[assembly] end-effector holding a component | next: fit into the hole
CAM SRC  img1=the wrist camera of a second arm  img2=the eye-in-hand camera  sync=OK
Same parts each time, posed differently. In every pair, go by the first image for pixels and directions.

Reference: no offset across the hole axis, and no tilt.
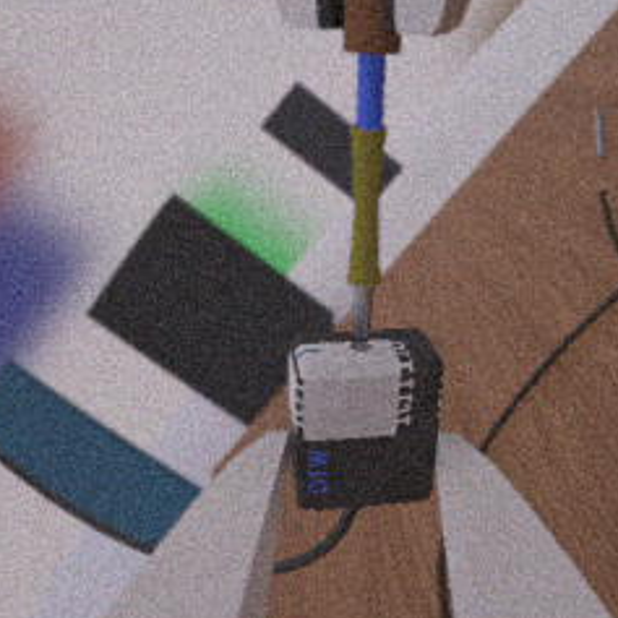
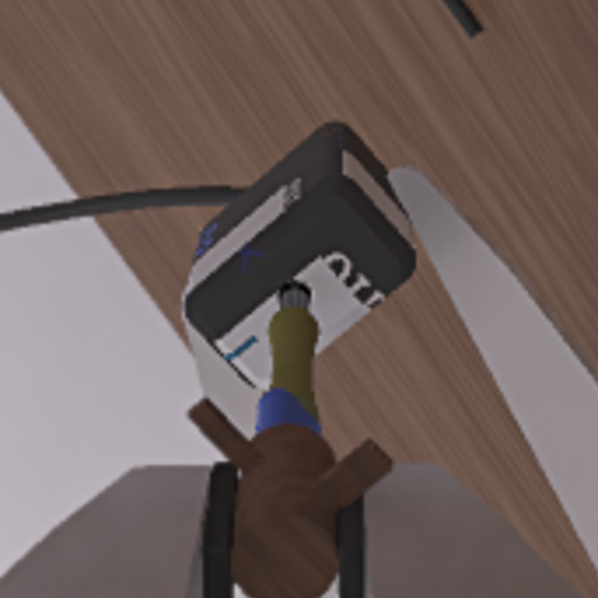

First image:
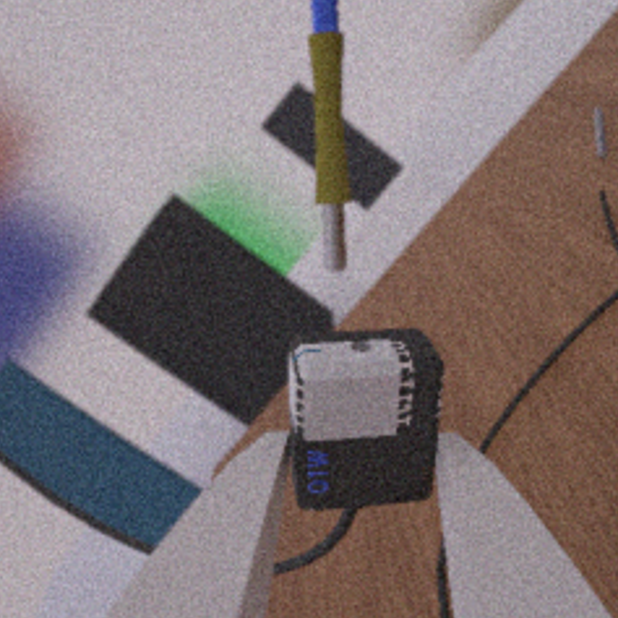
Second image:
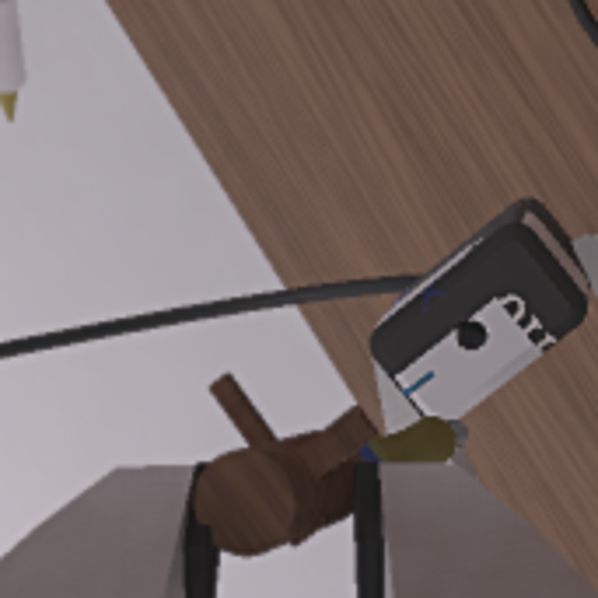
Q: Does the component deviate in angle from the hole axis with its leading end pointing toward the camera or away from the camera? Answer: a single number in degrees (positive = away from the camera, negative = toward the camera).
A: -12
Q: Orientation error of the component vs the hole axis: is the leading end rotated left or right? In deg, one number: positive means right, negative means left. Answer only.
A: 4
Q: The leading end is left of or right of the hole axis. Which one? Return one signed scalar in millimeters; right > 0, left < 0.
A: -4.7
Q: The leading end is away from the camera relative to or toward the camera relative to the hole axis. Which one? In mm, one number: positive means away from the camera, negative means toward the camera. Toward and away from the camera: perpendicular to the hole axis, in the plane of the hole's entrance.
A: -7.7
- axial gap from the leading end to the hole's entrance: 17.7 mm

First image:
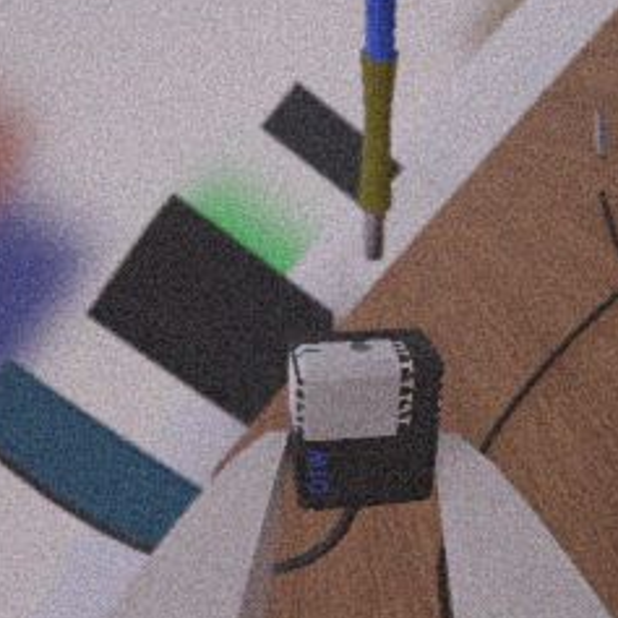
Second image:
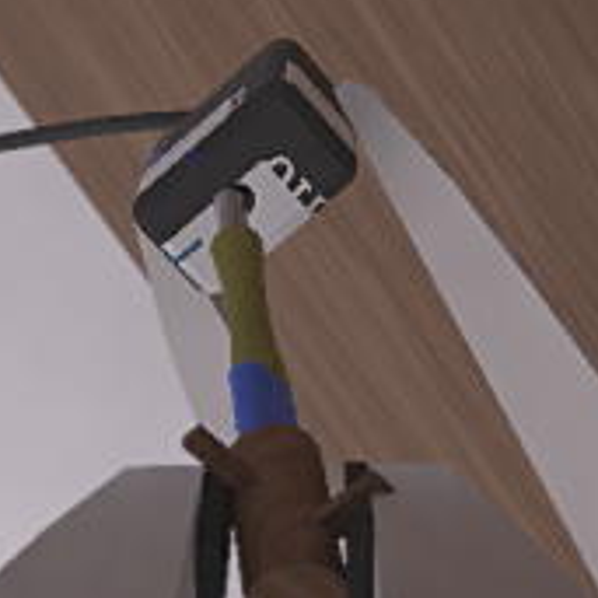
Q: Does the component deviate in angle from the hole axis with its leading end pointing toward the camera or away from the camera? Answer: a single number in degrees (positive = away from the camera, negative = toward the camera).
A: 16
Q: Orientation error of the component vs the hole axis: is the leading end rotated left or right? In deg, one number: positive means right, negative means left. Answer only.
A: 1
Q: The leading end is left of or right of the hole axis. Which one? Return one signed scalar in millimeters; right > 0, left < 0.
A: 1.6
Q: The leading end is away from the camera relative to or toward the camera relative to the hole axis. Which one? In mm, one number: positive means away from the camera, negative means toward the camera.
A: 4.0
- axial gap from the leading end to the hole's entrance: 16.1 mm

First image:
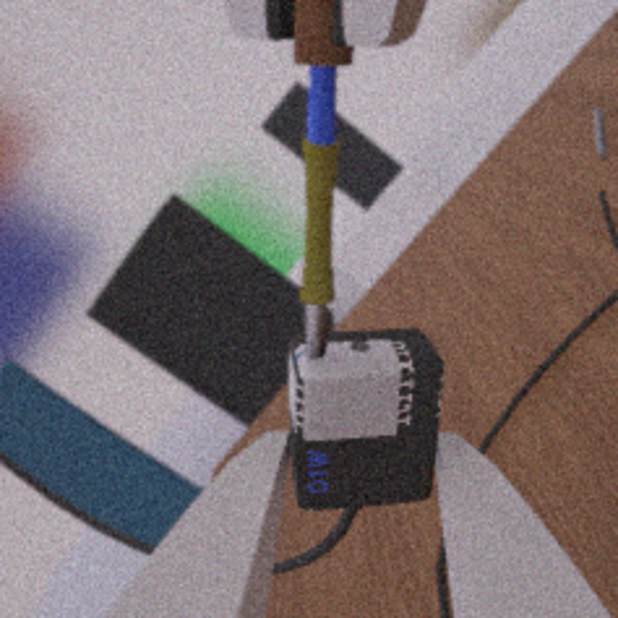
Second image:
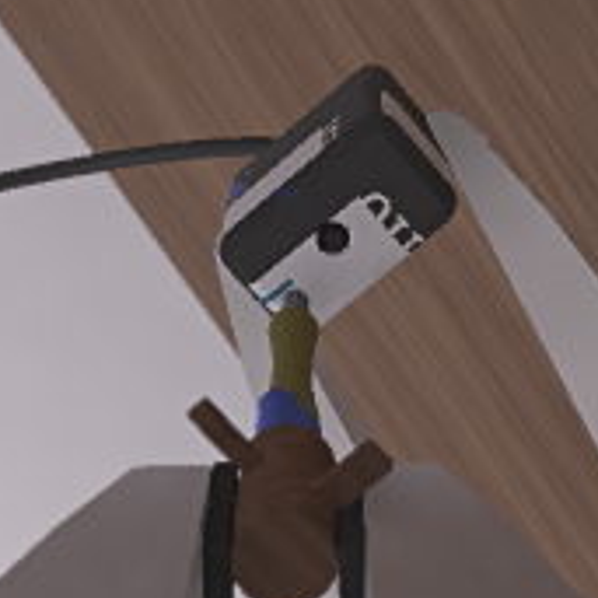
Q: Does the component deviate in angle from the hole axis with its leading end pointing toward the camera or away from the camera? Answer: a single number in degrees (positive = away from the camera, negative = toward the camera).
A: 0
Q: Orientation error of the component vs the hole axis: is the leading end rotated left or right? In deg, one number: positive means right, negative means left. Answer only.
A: -1
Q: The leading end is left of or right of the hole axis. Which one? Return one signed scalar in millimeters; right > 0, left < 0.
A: -8.1
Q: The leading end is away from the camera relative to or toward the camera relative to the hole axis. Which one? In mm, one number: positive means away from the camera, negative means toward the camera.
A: -4.4
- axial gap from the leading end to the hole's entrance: 0.2 mm

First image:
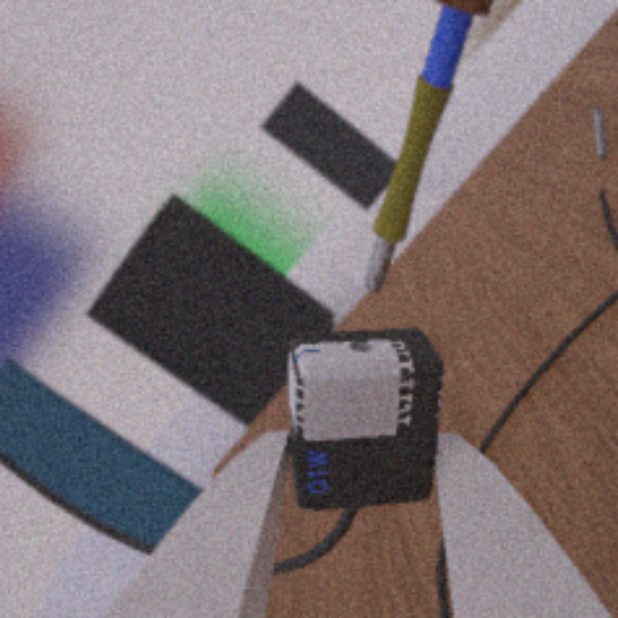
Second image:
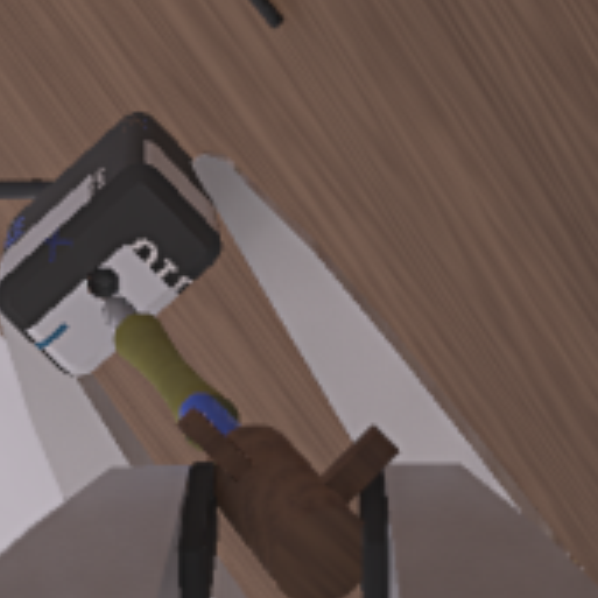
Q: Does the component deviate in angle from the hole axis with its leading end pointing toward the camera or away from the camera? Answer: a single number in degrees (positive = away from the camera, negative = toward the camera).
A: 7
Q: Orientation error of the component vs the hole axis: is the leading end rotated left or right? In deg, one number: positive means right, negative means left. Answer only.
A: -13
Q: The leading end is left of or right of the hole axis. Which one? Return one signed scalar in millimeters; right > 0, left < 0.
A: 1.6
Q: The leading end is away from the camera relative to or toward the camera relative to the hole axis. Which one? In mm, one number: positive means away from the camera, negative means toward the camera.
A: -0.2
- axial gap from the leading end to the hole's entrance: 11.7 mm
